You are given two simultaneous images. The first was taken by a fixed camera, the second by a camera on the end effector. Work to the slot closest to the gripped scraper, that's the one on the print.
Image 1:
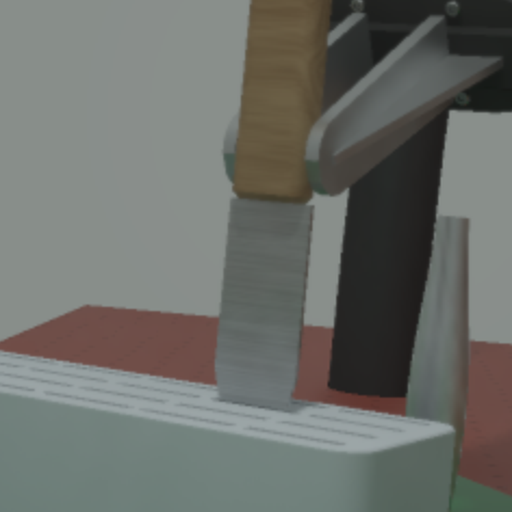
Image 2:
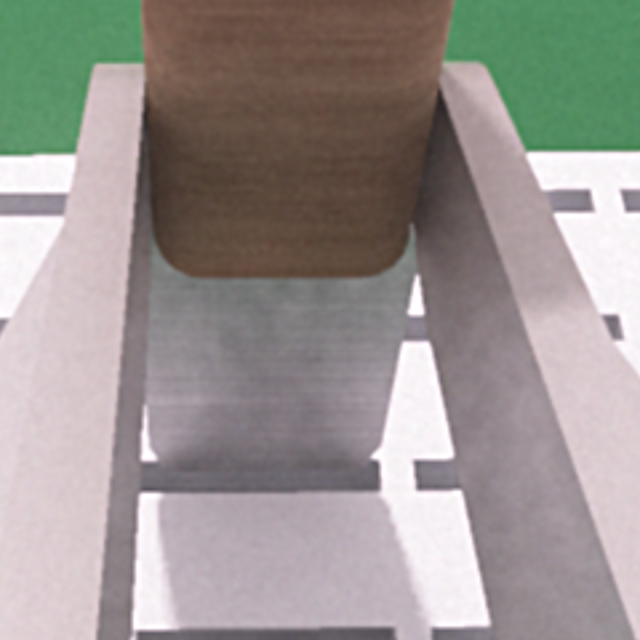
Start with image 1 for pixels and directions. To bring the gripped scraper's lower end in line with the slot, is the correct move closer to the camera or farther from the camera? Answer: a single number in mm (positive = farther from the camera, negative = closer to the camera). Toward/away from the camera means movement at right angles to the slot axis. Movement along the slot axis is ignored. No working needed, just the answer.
0.2
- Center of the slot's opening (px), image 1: [254, 406]
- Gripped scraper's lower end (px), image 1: [253, 401]
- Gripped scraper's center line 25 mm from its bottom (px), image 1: [261, 311]
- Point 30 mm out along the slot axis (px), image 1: [264, 299]
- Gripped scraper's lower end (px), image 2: [263, 467]
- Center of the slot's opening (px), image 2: [260, 476]
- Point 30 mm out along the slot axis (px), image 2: [267, 360]
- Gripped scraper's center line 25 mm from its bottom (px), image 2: [269, 371]
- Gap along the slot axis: 1.4 mm
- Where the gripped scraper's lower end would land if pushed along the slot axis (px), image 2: [262, 472]
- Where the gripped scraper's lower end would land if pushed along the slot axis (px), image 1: [252, 406]

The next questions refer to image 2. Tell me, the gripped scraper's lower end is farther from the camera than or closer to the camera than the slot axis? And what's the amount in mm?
0.4 mm farther
